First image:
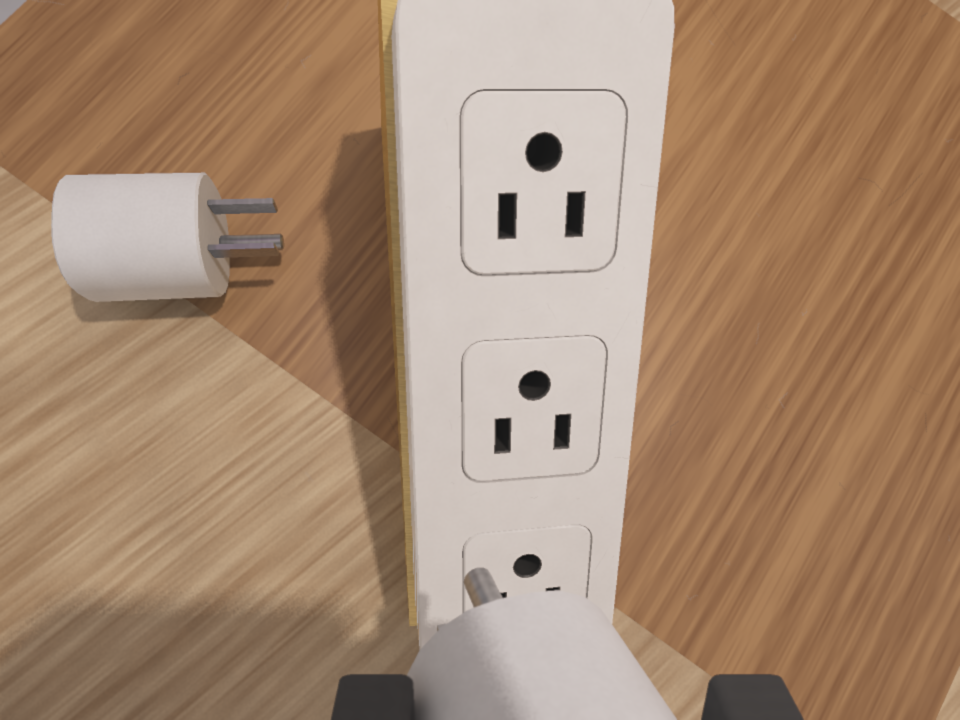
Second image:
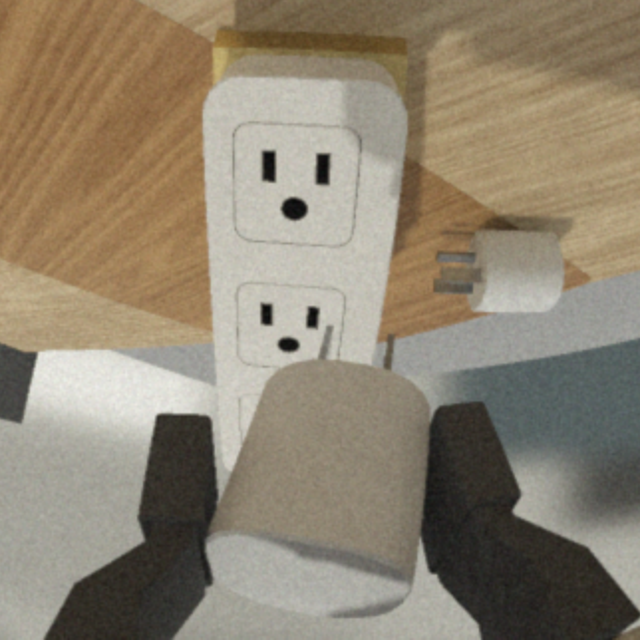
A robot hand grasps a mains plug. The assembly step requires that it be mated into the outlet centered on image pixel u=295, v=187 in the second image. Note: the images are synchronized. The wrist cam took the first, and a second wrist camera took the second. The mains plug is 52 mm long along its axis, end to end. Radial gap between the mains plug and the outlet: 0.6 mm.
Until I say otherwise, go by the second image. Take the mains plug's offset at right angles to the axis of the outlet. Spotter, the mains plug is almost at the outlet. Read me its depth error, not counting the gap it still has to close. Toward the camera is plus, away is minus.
-24.6 mm
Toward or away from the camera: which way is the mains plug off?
Away from the camera
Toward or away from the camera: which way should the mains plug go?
Toward the camera
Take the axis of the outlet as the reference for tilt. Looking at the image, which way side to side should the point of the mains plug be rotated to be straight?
Left
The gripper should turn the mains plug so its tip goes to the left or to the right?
So the tip goes to the left.
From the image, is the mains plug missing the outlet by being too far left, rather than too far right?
No
